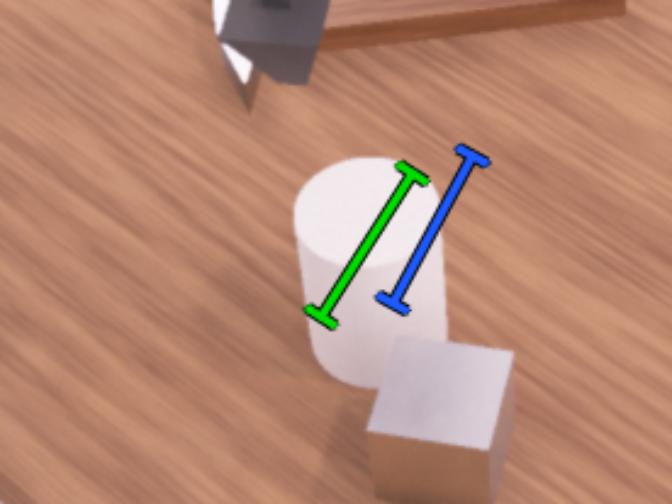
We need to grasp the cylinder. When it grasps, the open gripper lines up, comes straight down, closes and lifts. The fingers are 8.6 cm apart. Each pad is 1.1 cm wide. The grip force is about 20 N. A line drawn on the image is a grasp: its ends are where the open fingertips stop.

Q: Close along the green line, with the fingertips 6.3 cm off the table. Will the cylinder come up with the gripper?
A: Yes.
